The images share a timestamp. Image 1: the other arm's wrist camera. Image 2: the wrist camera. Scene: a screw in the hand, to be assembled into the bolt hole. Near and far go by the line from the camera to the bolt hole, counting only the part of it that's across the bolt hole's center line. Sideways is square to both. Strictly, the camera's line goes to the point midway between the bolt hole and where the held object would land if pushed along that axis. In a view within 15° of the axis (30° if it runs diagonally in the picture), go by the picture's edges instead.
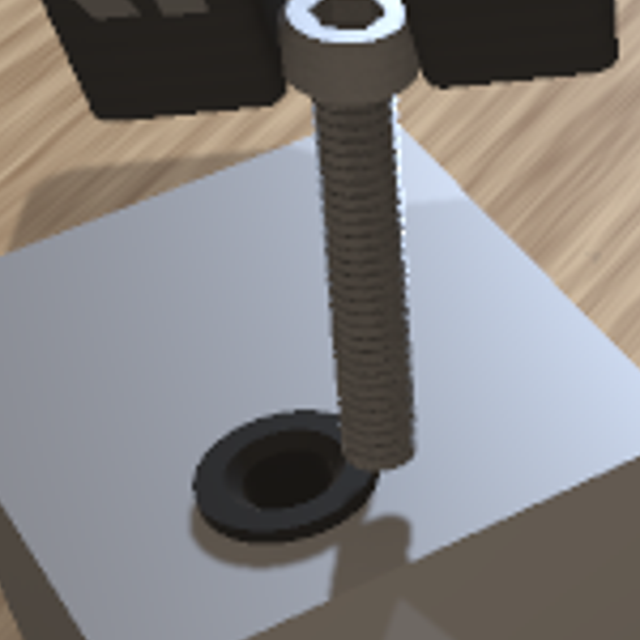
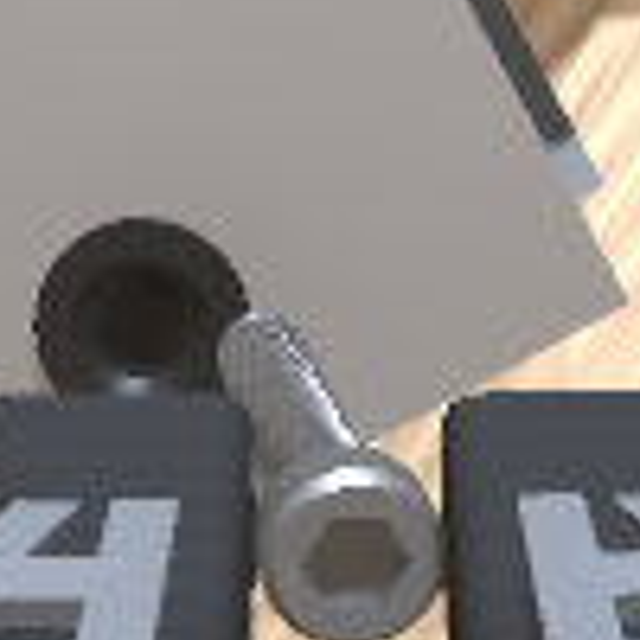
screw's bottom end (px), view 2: (261, 354)
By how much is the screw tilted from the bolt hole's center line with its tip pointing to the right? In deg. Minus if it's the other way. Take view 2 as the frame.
-8.5
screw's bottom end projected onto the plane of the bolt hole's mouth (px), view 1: (384, 468)
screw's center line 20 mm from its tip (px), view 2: (312, 467)
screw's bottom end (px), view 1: (379, 449)
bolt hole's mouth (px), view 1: (284, 468)
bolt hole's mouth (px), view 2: (141, 329)
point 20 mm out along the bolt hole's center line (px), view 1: (206, 222)
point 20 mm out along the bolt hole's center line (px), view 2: (102, 437)
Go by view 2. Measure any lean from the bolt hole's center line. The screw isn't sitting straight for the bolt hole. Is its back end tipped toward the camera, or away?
Toward
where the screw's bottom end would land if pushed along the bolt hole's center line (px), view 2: (262, 346)
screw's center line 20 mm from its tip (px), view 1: (361, 196)
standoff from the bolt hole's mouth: 1.6 mm
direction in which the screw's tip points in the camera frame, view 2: [-0.16, -0.17, 0.97]
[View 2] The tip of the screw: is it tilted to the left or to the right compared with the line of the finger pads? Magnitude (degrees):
8.8 degrees left
